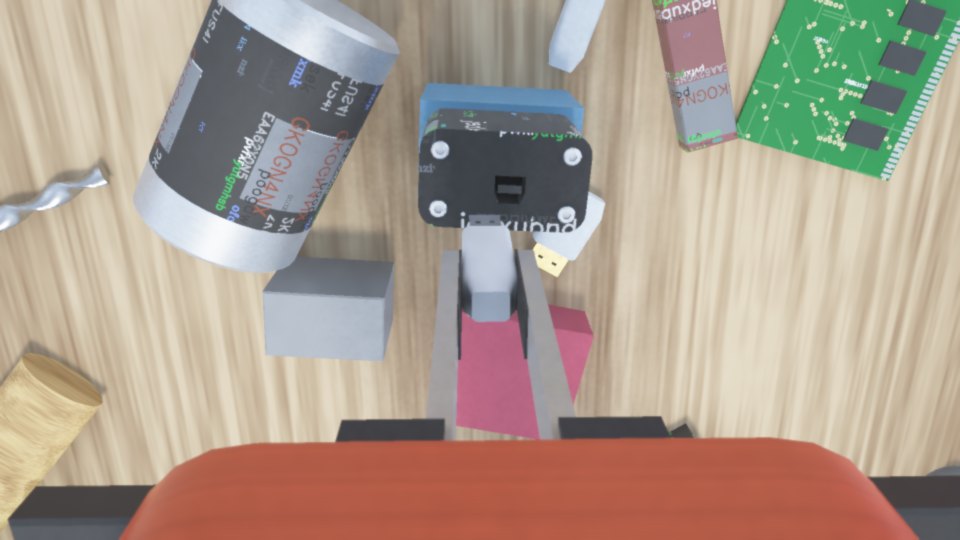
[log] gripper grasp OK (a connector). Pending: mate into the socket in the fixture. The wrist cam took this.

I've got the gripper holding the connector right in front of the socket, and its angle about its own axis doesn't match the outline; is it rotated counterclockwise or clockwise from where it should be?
It's rotated 3° counterclockwise from where it should be.
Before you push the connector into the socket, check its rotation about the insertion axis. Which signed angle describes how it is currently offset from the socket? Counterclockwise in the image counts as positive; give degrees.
+3°
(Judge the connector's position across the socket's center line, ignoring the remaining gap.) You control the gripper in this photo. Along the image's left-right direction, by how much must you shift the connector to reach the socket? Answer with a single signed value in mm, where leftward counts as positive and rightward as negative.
-8.0 mm
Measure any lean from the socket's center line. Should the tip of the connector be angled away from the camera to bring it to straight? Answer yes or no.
yes
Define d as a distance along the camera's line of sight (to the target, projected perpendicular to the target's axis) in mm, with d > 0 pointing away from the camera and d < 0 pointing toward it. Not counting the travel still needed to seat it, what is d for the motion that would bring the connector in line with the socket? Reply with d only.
-7.4
